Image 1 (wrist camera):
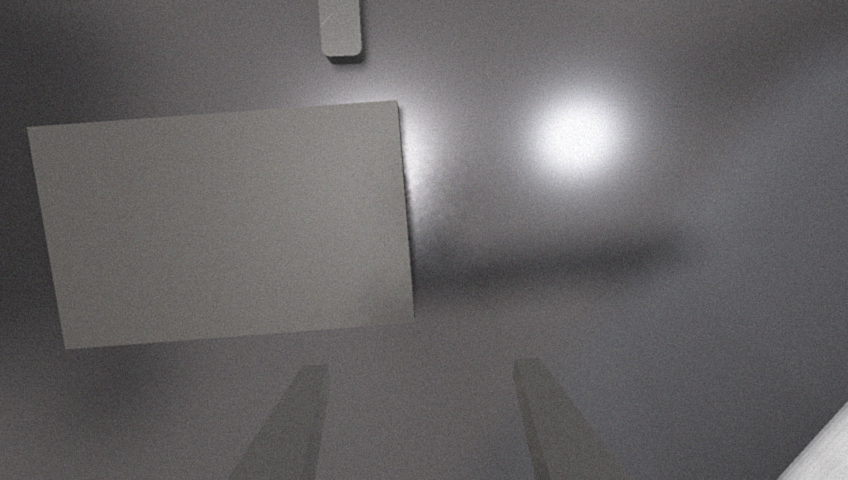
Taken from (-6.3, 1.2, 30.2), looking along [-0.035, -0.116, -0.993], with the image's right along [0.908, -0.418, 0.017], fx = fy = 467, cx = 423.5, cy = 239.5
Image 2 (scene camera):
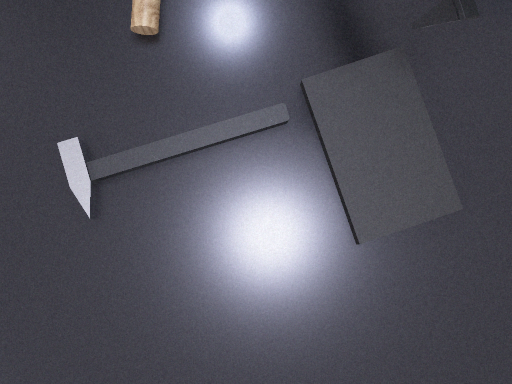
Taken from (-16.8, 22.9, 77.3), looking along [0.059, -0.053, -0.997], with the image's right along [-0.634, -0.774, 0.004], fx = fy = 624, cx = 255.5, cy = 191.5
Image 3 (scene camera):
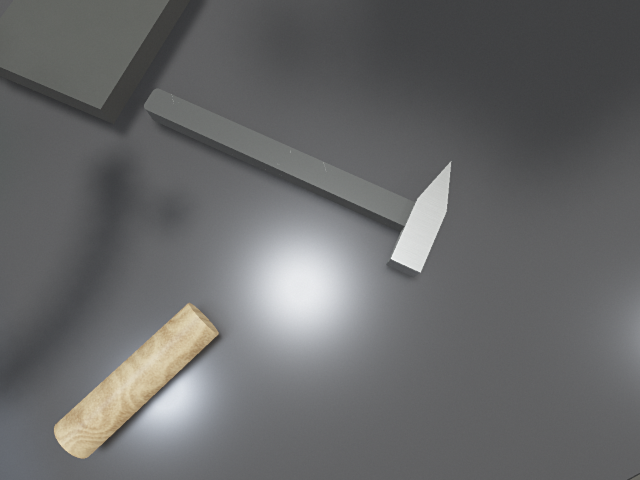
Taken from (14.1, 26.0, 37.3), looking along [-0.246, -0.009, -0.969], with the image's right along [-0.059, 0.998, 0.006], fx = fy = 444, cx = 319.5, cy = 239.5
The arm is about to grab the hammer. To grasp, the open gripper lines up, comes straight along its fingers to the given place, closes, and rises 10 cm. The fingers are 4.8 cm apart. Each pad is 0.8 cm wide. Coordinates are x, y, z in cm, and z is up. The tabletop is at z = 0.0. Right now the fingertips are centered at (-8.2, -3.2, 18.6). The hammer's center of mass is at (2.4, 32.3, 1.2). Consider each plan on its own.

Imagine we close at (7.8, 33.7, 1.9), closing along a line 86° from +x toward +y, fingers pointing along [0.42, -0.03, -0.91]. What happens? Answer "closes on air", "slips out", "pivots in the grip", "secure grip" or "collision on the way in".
slips out

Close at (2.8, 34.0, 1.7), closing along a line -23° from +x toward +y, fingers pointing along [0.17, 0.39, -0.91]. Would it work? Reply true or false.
false

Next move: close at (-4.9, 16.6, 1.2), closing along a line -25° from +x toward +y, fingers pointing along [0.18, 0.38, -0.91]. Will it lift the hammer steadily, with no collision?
No.

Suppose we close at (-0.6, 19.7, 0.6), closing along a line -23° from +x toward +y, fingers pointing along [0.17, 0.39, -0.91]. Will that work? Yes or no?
No

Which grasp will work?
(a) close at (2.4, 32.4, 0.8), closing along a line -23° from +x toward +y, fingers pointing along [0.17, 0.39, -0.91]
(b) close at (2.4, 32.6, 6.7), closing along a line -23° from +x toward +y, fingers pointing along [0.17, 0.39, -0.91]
(a)
